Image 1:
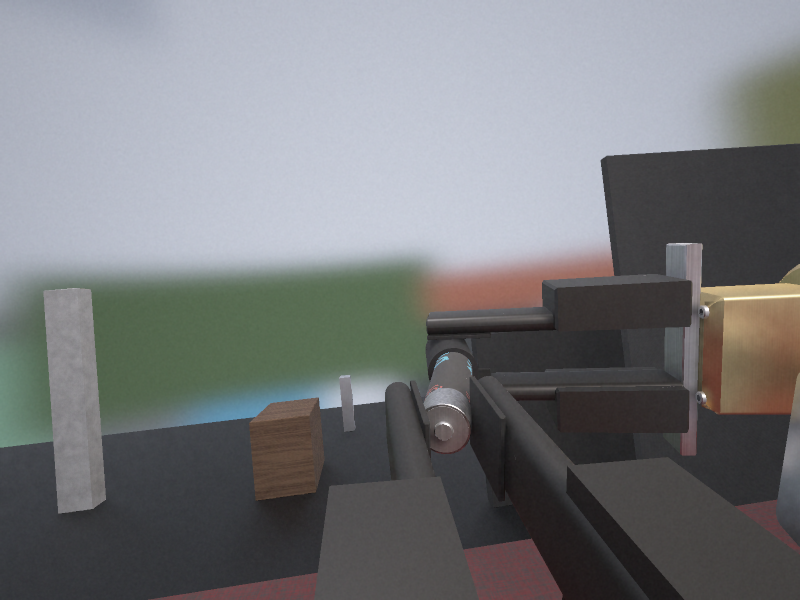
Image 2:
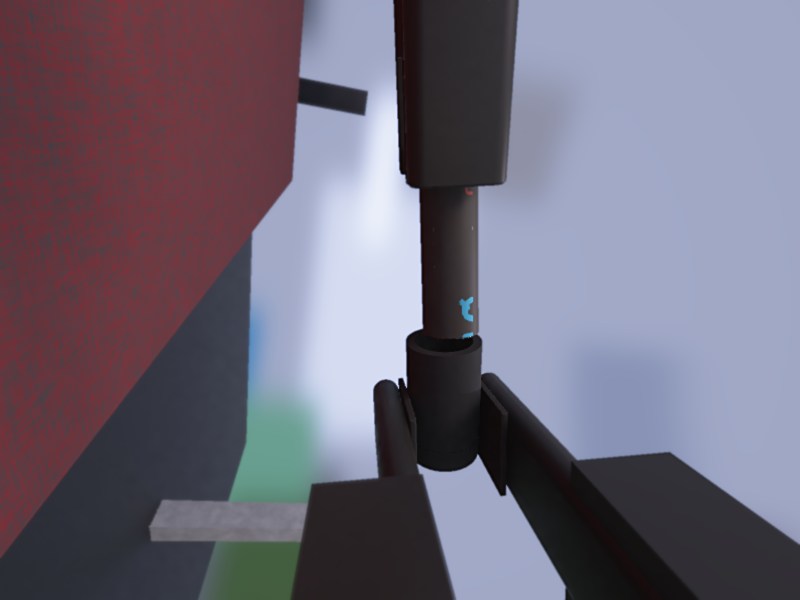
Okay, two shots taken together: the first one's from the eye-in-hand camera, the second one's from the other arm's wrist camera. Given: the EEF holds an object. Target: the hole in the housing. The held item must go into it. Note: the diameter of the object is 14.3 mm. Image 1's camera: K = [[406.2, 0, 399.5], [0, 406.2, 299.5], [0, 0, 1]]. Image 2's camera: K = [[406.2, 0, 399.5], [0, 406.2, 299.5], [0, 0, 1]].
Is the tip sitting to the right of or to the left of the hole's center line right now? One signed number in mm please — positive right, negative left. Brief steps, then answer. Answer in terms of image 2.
Tip at (450, 332), hole at (443, 339)
Gap along the axis ≈ 1.9 mm
Pushed straight in, it lands at (450, 339)
Its miss has a component of 6.6 px right
Scale that way ≈ 3.92 px/mm
Offset = 6.6 / 3.92 = 1.7 mm
Final answer: +1.7

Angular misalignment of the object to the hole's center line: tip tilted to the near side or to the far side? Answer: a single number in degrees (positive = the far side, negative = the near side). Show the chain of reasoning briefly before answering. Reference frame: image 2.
If it were straight, the object would be seen about 68° from end-on
It's seen about 76° from end-on
Its tail end leans 76 - 68 = 8° to the far side, so its tip points to the near side
Final answer: -8

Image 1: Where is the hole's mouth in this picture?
(453, 372)

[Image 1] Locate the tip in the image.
(453, 369)

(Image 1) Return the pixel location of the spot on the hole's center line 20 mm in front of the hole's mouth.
(459, 391)

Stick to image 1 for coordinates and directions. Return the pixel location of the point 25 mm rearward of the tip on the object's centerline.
(449, 394)

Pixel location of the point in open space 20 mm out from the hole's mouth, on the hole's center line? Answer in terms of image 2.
(444, 263)

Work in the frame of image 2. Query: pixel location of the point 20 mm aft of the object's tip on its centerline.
(449, 254)

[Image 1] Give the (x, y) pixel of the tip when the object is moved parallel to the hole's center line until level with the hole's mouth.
(453, 368)
